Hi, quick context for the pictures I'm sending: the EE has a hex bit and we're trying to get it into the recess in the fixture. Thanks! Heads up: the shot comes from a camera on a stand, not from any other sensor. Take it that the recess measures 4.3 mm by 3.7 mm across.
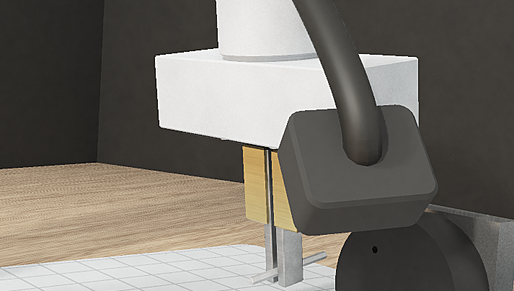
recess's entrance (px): (374, 249)
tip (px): (324, 254)
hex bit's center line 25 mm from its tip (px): (289, 267)
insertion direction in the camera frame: [0.78, 0.00, 0.63]
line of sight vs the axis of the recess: 43 deg
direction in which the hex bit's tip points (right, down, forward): [0.75, -0.17, 0.64]
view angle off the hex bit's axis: 47 deg
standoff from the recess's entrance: 37.3 mm
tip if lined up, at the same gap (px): (324, 255)
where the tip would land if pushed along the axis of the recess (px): (374, 248)

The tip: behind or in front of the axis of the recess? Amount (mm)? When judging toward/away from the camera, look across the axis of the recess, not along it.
0.1 mm in front

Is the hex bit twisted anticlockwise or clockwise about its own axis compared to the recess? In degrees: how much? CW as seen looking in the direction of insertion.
Unclear from this view: somewhere between 21 deg clockwise and 22 deg anticlockwise. I'd look again from closer, or from another side.

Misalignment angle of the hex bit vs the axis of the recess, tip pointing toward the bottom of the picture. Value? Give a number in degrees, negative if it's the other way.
-10

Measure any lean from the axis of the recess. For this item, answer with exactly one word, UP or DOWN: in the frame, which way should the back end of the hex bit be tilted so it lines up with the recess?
UP
